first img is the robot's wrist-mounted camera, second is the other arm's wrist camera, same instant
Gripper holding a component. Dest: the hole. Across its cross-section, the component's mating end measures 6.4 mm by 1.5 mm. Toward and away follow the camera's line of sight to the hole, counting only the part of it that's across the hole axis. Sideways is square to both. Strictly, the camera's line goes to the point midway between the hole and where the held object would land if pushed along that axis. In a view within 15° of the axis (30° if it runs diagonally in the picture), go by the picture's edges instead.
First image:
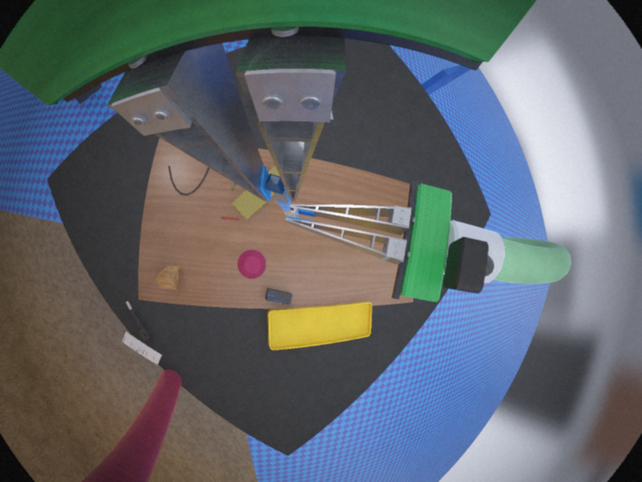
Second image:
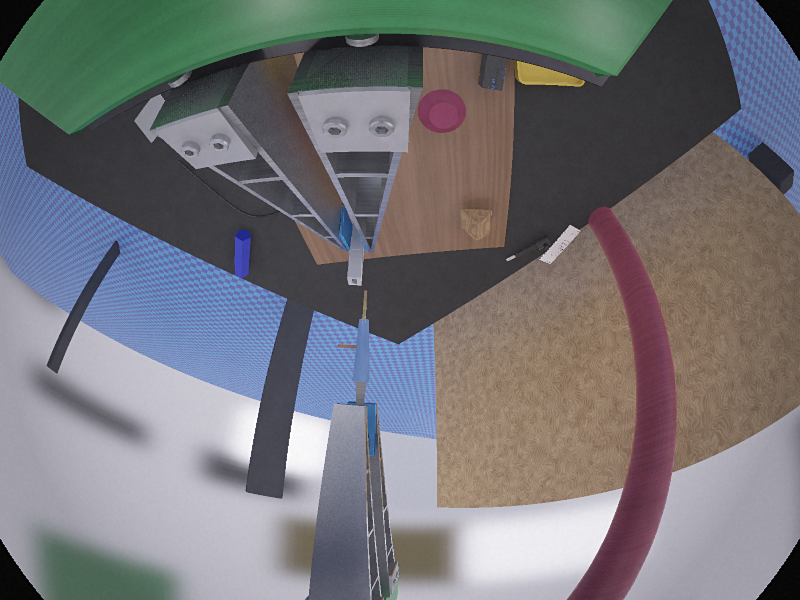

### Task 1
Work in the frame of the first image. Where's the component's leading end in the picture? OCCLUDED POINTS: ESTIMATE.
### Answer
[288, 213]

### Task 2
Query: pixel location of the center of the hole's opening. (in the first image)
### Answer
[290, 208]

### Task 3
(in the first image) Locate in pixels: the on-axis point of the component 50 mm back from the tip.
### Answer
[280, 195]

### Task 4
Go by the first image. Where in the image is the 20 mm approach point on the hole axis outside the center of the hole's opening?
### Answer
[287, 202]

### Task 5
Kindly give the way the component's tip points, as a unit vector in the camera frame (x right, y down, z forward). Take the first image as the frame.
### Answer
[-0.03, 0.13, 0.99]

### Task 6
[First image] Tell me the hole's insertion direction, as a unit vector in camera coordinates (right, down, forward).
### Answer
[-0.03, 0.13, 0.99]

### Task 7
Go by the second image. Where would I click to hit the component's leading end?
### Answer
[365, 292]

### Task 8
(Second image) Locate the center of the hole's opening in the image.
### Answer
[354, 281]

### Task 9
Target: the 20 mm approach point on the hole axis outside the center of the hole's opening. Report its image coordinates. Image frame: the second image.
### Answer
[351, 320]

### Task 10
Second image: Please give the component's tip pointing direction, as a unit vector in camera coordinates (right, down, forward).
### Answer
[0.03, -0.96, 0.28]

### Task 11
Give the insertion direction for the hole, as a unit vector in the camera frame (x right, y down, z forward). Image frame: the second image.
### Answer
[0.03, -0.96, 0.28]

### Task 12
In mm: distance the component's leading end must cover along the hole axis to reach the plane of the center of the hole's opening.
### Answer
6 mm

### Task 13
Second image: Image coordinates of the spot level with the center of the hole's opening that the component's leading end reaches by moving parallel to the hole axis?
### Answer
[366, 281]

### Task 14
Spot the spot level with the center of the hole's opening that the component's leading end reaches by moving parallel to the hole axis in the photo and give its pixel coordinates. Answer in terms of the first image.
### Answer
[288, 214]

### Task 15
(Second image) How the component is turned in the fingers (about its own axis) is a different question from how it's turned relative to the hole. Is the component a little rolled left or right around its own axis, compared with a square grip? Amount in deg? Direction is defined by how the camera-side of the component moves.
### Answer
Unclear from this view: probably between 9.0 degrees right and 44.0 degrees right. I'd look again from closer, or from another side.

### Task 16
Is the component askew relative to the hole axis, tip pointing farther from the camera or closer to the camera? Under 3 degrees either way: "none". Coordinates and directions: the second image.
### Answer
none

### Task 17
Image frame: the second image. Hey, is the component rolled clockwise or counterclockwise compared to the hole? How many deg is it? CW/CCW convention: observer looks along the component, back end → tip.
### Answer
Unclear from this view: probably between 18.0 degrees clockwise and 17.0 degrees counterclockwise. I'd look again from closer, or from another side.
